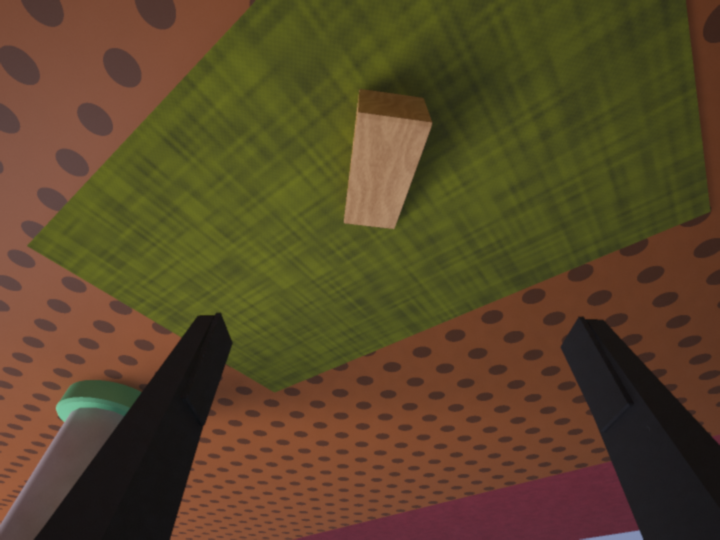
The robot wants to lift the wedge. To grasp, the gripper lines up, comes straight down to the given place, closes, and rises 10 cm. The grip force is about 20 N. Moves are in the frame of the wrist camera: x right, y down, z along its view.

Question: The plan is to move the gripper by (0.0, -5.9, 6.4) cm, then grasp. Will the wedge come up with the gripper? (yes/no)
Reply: no

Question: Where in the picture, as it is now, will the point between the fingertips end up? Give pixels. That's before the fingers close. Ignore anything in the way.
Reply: (384, 189)

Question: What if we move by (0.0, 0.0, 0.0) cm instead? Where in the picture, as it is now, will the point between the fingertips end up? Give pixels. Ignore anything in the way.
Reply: (396, 329)

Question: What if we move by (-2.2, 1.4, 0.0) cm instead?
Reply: (328, 373)

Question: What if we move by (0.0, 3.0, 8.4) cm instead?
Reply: (381, 358)

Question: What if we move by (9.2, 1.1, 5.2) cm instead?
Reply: (585, 334)

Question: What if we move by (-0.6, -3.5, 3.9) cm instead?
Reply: (373, 232)

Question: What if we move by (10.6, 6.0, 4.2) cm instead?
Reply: (631, 453)

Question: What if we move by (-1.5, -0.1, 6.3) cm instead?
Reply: (353, 306)
